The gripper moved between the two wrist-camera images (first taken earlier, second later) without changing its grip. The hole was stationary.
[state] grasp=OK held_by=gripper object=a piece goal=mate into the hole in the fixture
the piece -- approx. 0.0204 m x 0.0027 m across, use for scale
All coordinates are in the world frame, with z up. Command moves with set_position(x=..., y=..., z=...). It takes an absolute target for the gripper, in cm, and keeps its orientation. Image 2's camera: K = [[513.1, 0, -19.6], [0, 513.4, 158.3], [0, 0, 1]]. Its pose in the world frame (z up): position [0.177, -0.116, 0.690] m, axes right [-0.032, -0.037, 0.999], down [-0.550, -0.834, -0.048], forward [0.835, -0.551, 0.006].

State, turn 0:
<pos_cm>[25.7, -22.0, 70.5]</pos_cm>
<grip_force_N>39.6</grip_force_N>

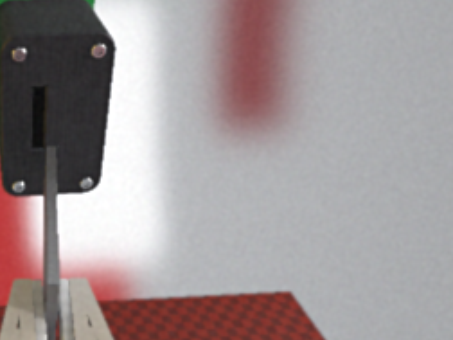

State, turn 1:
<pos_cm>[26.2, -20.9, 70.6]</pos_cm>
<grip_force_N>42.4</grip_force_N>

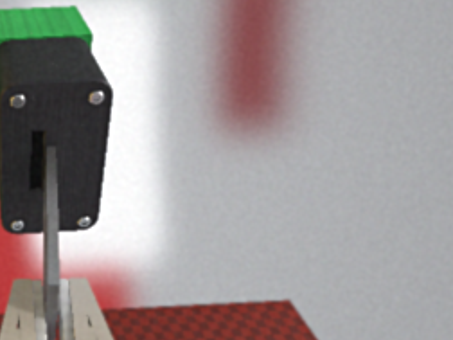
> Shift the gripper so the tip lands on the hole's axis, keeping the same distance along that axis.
set_position(x=26.2, y=-20.5, z=70.2)

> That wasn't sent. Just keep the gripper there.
set_position(x=26.2, y=-20.9, z=70.6)

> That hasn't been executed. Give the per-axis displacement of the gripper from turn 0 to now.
[0.5, 1.1, 0.1]
